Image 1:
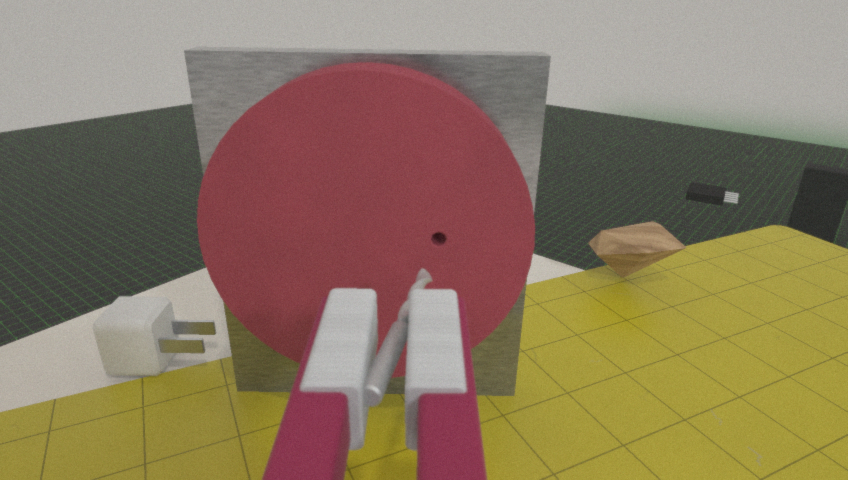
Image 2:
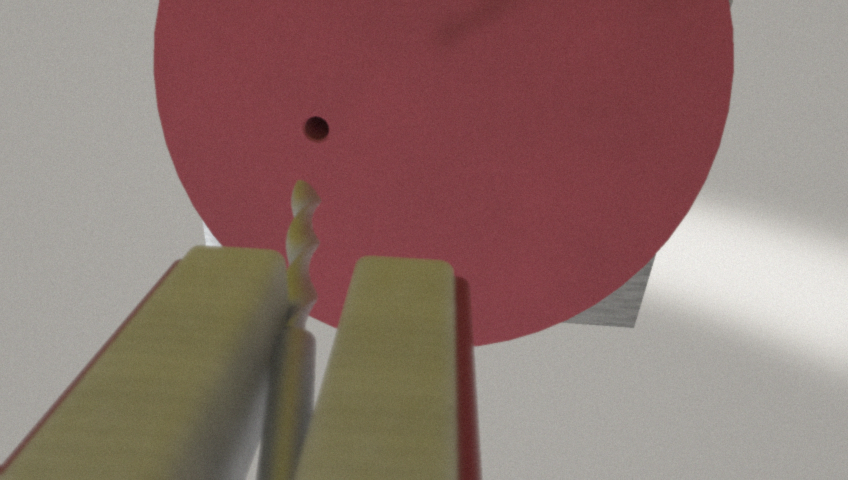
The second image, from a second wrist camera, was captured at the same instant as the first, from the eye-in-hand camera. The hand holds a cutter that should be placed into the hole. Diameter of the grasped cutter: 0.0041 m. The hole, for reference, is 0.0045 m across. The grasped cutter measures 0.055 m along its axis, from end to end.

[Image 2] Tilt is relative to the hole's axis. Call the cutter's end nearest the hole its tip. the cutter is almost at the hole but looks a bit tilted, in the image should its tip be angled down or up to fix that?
its tip should be angled down.
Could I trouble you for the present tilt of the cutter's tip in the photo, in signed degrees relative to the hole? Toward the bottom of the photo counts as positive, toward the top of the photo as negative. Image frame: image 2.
-6°
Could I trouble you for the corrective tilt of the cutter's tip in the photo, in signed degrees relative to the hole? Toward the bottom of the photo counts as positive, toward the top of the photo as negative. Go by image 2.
+6°
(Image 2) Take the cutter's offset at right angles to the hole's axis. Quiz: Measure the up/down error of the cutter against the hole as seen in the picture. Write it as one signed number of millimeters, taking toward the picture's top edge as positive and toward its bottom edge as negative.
-1.4 mm
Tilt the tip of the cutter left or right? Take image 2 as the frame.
Right
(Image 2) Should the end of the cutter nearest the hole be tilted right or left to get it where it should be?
right
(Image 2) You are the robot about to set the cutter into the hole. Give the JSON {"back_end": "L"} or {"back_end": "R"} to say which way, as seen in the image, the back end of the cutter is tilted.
{"back_end": "R"}
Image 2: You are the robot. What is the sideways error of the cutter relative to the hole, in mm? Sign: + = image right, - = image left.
+3.7 mm
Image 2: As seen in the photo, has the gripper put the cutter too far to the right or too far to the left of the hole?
It has put it too far to the right.
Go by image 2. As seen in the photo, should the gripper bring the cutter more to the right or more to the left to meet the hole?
It should bring it more to the left.
